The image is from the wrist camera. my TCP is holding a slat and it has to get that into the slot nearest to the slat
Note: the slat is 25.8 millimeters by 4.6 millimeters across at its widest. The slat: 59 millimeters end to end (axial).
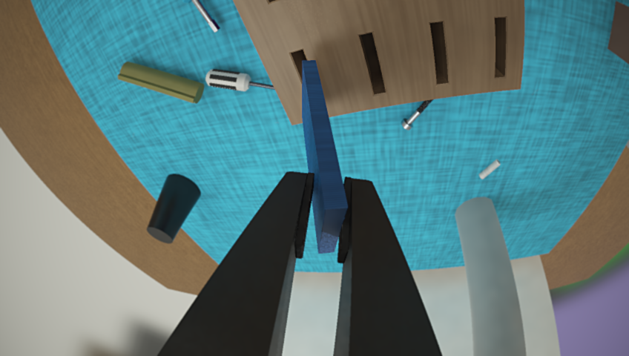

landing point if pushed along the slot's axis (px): (310, 80)
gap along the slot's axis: 0.8 cm
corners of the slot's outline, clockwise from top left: (290, 53), (302, 49), (323, 105), (312, 107)
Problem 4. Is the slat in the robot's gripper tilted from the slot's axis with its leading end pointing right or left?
left
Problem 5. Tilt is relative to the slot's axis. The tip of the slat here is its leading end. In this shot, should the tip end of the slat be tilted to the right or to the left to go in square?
It should be tilted to the right.
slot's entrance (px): (307, 80)
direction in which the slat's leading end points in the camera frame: [-0.11, -0.80, 0.58]
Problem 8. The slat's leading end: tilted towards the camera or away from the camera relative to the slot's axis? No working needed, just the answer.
towards
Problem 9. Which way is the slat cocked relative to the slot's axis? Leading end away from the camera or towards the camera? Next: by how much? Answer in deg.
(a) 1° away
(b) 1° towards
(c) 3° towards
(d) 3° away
c
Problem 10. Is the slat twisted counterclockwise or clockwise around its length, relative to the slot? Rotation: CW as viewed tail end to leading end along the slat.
clockwise
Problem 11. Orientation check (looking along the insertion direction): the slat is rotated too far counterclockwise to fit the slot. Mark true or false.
False
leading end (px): (308, 89)
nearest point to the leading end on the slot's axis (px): (304, 89)
